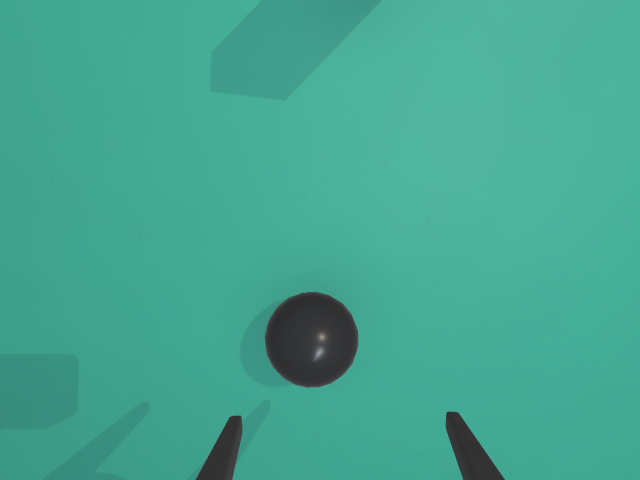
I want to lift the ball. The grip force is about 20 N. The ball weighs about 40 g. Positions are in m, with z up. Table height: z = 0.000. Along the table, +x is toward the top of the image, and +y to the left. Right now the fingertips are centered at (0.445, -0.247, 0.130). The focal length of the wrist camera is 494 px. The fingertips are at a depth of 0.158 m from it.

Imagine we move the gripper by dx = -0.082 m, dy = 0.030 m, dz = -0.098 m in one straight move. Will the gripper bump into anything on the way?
No

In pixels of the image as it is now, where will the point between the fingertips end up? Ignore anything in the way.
(281, 426)

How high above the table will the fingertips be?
0.032 m

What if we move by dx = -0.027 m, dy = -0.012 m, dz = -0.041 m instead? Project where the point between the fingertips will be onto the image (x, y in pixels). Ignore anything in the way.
(366, 411)

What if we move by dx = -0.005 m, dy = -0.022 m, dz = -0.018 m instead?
(401, 398)
